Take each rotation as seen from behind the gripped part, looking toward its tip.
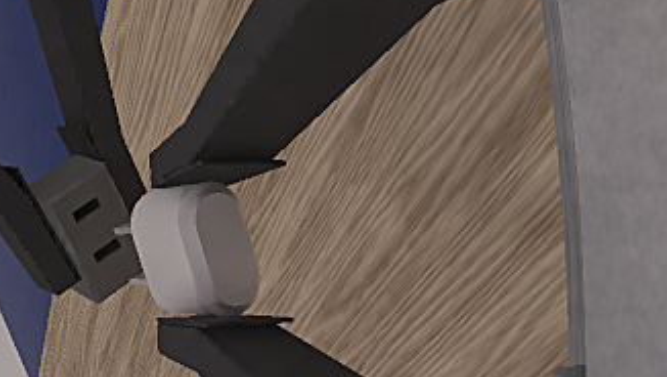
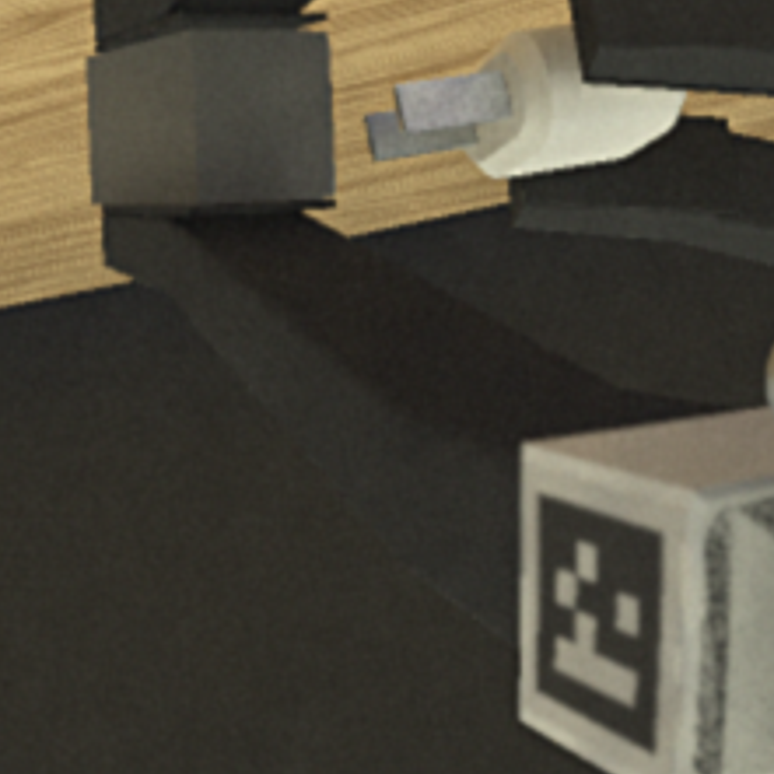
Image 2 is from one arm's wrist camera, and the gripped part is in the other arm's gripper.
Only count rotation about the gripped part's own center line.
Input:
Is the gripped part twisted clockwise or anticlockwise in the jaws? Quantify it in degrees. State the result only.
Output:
18 deg anticlockwise
